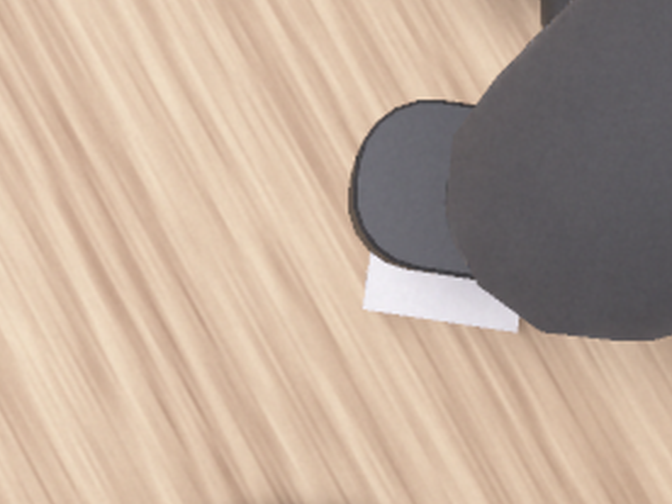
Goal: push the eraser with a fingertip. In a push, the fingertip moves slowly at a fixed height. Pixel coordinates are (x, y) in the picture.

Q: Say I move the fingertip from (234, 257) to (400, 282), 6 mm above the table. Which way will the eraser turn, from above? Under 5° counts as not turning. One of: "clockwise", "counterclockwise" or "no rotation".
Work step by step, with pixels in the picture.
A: In the picture, it goes mostly right.
The center of mass is at (442, 289).
The push's line passes through the center of mass.
Pushing right, through the center of mass, slides it with almost no turn.
Answer: no rotation
